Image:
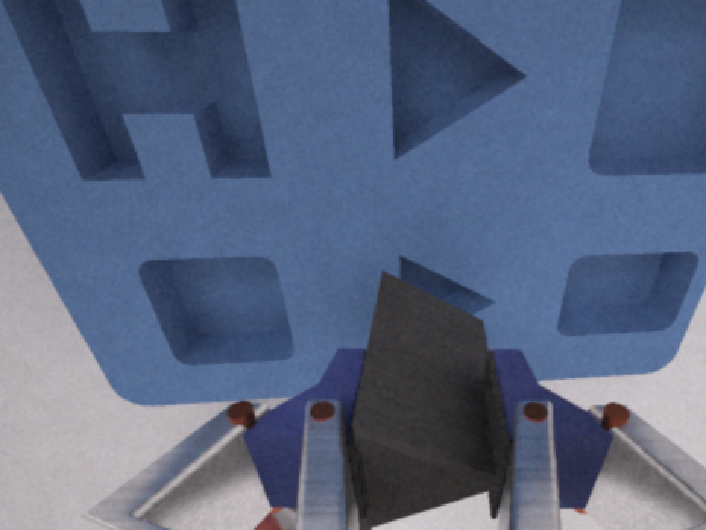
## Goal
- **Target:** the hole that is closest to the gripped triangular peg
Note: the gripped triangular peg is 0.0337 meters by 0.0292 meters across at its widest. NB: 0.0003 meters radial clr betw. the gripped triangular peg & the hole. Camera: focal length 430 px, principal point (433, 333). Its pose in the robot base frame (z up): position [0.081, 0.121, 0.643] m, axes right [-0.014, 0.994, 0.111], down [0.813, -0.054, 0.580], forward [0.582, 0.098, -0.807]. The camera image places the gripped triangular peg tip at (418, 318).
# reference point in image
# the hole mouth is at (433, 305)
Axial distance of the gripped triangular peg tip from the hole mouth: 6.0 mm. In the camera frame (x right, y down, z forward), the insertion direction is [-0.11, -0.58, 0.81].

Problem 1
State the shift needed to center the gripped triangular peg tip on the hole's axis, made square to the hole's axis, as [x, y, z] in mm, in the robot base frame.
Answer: [-0.6, 5.3, 0.0]
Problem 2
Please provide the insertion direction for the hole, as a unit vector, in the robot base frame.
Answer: [0.00, 0.00, -1.00]
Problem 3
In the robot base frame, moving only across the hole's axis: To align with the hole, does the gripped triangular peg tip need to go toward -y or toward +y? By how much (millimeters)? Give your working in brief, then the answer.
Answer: Move to the right ≈ 5.3 mm, along [-0.15, 0.99, 0.00]
Move away from the viewer ≈ 0.2 mm, along [0.99, 0.15, 0.00]
y: 5.3 × 0.99 + 0.2 × 0.15 = 5.3 mm
=> +y, 5.3 mm
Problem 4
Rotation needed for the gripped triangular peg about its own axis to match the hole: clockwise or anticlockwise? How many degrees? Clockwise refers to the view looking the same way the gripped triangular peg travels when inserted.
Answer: 0°
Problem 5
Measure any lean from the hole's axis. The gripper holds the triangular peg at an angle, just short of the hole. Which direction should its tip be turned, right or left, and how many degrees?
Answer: Left, 6 degrees
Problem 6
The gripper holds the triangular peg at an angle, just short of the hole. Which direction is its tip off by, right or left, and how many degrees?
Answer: Right, 6 degrees
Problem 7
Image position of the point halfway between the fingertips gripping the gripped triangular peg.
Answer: (429, 386)
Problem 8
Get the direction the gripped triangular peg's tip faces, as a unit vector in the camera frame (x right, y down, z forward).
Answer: [0.00, -0.60, 0.80]
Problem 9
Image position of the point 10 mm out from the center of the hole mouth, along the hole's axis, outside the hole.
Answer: (437, 323)
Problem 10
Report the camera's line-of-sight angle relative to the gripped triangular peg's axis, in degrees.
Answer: 35°
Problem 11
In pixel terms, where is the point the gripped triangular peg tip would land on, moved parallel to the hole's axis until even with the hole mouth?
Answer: (416, 307)
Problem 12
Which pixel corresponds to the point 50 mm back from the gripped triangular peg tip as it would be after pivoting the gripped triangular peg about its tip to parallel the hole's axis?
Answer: (438, 451)
